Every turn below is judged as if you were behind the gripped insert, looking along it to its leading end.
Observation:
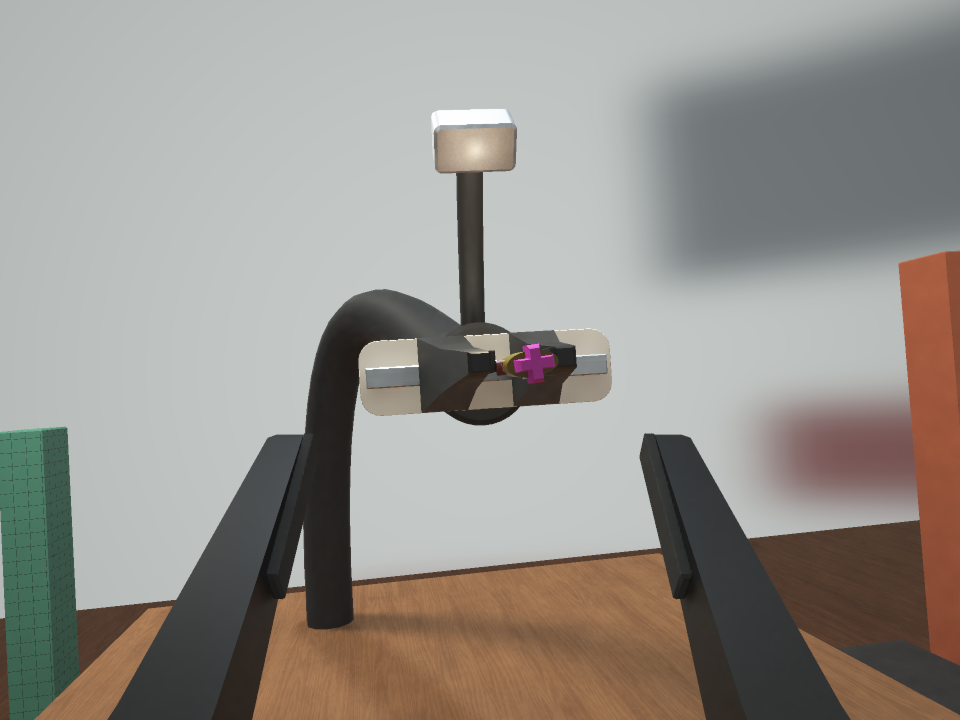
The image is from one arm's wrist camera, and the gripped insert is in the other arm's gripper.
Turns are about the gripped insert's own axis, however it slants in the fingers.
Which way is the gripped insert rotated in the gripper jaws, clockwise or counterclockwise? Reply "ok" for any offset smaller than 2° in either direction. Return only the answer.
Clockwise
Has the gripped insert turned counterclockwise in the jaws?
No
